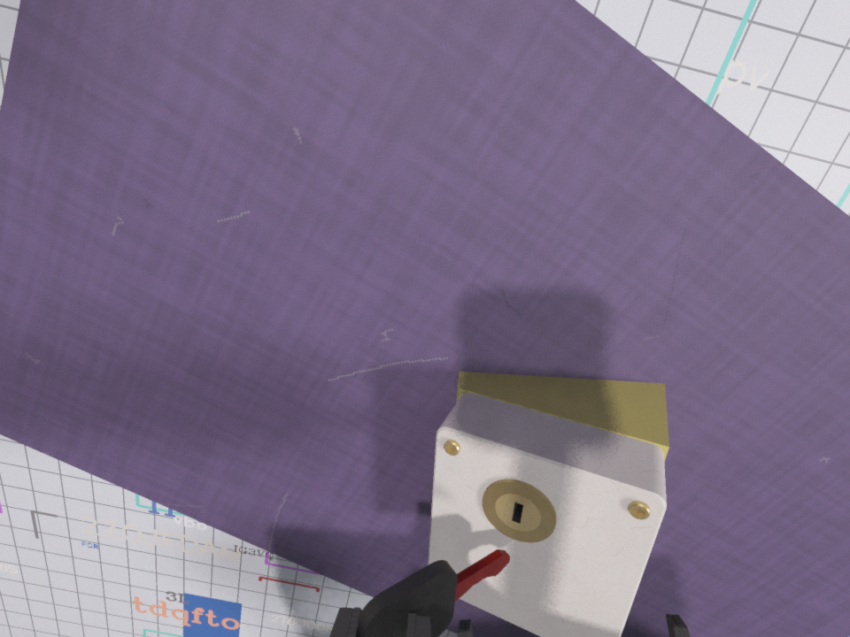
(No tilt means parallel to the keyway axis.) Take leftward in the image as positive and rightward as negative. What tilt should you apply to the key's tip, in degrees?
32°
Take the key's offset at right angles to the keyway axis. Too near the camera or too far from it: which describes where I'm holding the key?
Too far from it.
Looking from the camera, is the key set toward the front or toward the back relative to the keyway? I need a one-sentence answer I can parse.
It is set toward the back.
